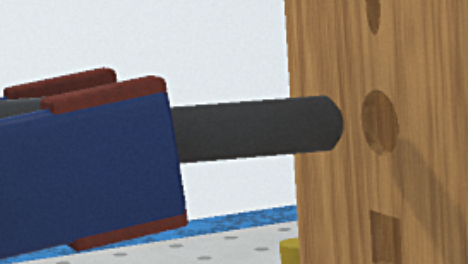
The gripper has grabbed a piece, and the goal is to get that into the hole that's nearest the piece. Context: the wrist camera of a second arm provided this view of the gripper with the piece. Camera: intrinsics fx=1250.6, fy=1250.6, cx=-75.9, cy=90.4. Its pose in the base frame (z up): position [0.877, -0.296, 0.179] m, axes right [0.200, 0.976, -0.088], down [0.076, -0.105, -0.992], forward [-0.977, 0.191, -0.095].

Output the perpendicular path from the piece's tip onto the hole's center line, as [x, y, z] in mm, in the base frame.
[1.6, 0.0, -0.9]
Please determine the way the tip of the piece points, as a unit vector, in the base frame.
[0.00, 1.00, -0.04]
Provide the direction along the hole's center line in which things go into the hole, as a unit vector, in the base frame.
[0.00, 1.00, 0.00]
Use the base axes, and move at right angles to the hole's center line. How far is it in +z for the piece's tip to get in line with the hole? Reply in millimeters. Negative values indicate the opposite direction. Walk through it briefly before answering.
Move down in the image ≈ 1.2 mm, along [0.16, 0.00, -0.99]
Move away from the camera ≈ -1.5 mm, along [-0.99, 0.00, -0.16]
z: 1.2 × -0.99 + -1.5 × -0.16 = -0.9 mm
Final answer: -0.9
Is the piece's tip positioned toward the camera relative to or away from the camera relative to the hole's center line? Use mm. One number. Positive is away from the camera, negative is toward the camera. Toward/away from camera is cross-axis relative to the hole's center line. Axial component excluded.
1.5
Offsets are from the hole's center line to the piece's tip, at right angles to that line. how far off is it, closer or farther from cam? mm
farther, 1.5 mm
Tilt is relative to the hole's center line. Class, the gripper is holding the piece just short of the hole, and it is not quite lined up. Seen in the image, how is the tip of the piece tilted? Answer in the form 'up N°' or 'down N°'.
down 2°
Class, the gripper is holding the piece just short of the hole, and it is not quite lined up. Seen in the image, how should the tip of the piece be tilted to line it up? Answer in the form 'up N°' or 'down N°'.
up 2°
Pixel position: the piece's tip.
[334, 122]
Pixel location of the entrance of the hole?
[379, 123]
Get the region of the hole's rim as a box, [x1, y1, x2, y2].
[361, 90, 398, 156]
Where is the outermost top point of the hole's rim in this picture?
[374, 90]
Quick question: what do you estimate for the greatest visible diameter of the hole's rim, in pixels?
67 px
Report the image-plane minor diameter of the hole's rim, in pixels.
36 px
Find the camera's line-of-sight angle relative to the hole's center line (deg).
59°
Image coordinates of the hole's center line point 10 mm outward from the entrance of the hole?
[331, 128]
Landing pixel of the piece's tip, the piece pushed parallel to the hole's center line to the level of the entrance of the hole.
[374, 117]
